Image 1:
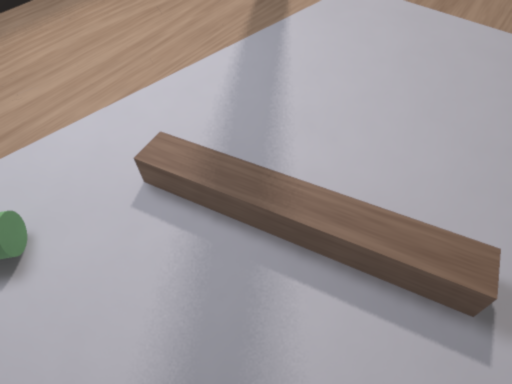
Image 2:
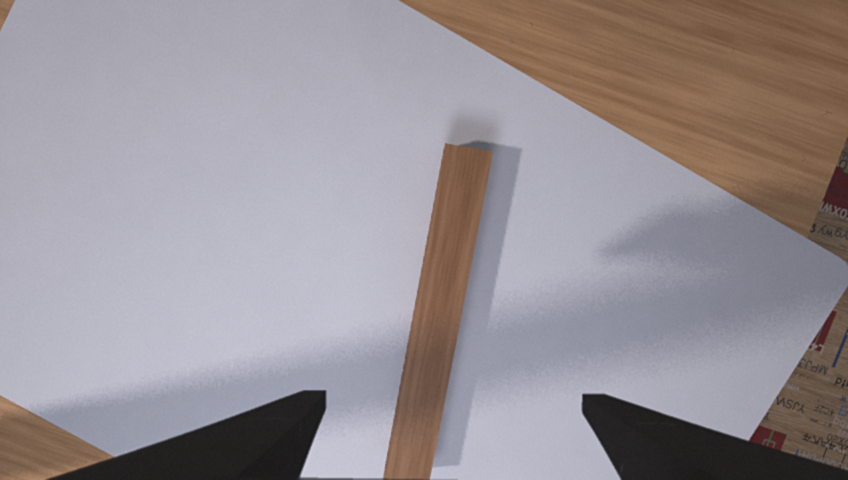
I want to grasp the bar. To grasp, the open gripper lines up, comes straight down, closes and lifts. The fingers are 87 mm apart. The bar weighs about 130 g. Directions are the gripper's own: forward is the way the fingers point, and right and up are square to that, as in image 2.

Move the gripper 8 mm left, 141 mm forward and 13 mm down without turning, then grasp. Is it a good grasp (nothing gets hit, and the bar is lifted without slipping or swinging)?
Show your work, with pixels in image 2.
Open fingertips: (363, 325) and (492, 326)
Their height above the table: 33 mm
Way in: clear.
Between the pads: nothing. They close 6 mm short of it.
Answer: No
